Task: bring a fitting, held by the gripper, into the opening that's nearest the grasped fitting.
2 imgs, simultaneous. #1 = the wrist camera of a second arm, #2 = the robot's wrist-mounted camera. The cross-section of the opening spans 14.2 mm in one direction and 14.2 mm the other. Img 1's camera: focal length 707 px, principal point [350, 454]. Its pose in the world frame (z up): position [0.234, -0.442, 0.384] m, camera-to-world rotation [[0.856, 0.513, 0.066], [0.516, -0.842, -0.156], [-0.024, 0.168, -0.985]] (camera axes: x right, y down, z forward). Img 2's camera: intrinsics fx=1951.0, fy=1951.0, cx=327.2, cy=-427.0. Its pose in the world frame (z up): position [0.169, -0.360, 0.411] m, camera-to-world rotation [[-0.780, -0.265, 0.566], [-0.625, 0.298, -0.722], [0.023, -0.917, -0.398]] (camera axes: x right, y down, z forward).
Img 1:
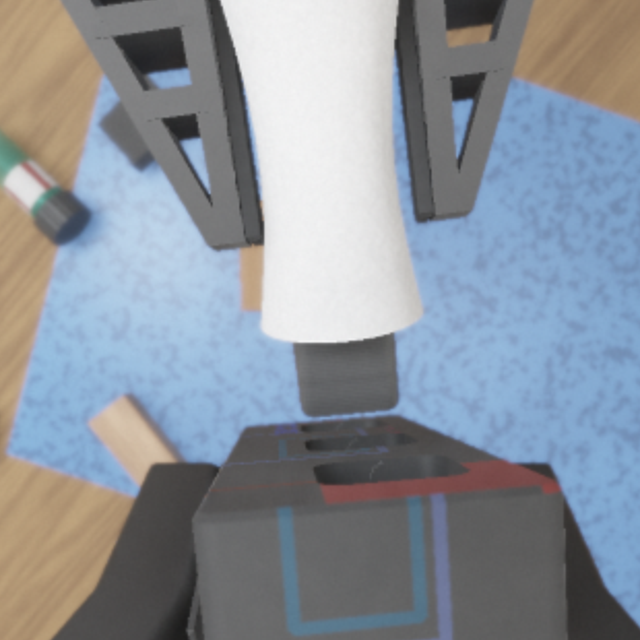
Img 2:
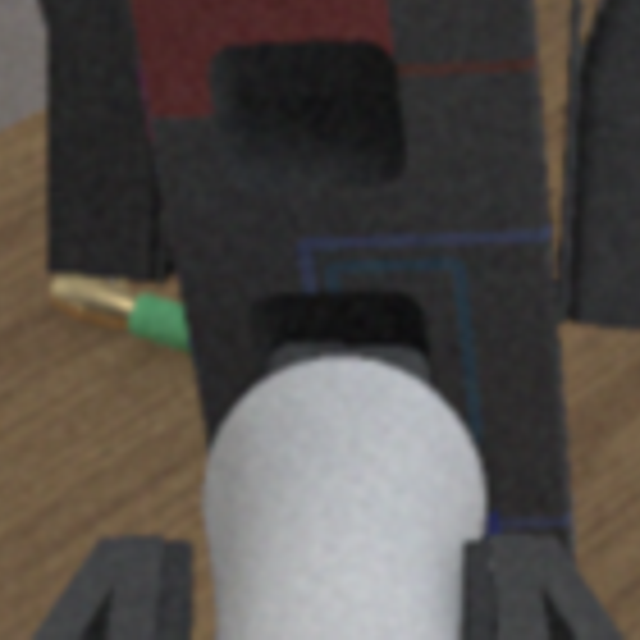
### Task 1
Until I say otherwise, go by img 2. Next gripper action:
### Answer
Swing the fitting's tail end 18 deg away from the viewer, pivoting on its leading end. Twist it 6 deg anticlockwise, as seen from its tail end. Move the fitting 1 mm to the left. Then guide it straight in.

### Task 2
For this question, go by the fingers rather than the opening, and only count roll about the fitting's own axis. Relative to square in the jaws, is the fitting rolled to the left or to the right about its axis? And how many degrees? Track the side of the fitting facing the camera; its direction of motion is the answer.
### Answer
1 deg right

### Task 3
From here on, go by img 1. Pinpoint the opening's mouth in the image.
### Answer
[359, 441]

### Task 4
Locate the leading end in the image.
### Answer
[350, 397]

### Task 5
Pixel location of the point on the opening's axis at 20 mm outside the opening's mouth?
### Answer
[348, 287]

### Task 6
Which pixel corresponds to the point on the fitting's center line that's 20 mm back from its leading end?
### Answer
[334, 240]

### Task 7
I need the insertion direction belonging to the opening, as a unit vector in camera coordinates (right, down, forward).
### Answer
[0.07, 0.99, 0.13]

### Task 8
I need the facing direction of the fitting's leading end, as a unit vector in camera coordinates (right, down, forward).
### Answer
[0.09, 0.90, 0.43]

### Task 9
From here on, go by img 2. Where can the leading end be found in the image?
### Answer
[347, 418]

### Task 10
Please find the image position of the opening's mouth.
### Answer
[341, 357]

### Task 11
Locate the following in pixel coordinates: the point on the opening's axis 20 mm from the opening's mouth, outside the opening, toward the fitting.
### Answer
[325, 580]

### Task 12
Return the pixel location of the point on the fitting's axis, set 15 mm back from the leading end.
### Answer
[341, 538]

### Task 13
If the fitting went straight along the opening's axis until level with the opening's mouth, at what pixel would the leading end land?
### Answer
[351, 358]

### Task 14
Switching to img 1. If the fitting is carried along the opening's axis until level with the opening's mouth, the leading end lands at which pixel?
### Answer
[353, 441]
